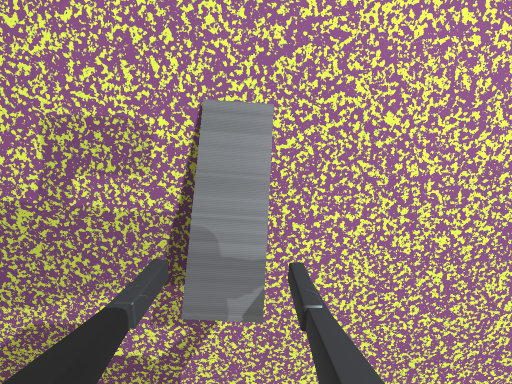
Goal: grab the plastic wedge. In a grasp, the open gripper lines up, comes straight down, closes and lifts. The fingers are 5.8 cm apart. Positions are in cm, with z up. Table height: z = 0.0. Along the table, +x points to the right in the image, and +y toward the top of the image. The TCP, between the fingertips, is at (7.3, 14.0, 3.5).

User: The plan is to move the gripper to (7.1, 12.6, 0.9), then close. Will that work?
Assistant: Yes.
